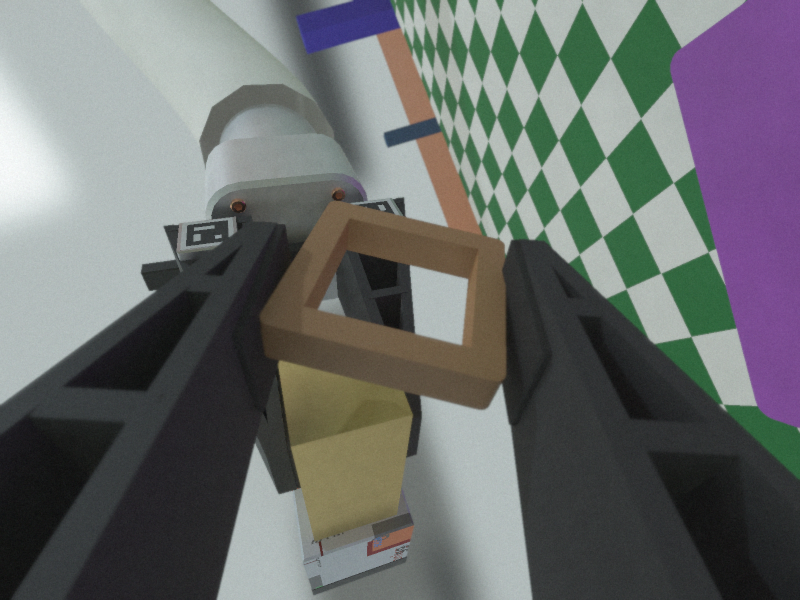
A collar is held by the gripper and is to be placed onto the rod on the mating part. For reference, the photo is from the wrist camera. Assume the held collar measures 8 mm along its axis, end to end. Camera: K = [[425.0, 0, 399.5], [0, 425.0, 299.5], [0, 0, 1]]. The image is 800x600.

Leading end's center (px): [395, 306]
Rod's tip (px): [340, 380]
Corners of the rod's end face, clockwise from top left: [275, 348], [379, 327], [412, 414], [290, 446]
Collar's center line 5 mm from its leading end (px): [399, 285]
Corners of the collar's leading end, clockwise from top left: [329, 230], [493, 269], [489, 413], [258, 356]
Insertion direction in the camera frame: [-0.06, 0.71, 0.70]
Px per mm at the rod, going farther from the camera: 4.0
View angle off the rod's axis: 35 degrees
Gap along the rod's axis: 20.4 mm
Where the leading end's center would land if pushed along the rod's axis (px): [390, 372]
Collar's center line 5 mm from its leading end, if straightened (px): [396, 285]

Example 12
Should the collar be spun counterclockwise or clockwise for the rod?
Counterclockwise

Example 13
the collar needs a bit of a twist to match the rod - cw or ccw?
ccw

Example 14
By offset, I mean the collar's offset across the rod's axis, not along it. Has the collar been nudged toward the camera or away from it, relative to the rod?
Away from it

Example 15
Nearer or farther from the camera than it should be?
farther

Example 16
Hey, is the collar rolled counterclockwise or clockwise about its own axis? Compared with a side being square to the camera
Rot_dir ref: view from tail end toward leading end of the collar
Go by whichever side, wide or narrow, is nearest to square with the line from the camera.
Clockwise

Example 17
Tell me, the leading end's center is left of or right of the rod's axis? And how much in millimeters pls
10.5 mm right

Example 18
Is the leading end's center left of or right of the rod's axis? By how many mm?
10.5 mm right

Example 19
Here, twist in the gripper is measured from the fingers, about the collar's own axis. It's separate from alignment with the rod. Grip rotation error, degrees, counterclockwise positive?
-9°

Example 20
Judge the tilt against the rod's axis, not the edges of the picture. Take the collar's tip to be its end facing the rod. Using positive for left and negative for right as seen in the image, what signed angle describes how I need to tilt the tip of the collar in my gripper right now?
-6°
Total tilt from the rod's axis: 6 degrees
